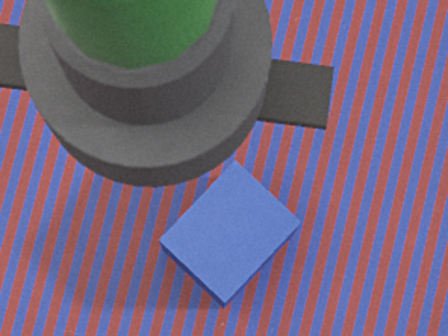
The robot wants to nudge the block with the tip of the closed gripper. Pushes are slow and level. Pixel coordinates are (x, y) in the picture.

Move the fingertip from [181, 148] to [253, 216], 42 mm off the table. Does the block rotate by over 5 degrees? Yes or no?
Yes
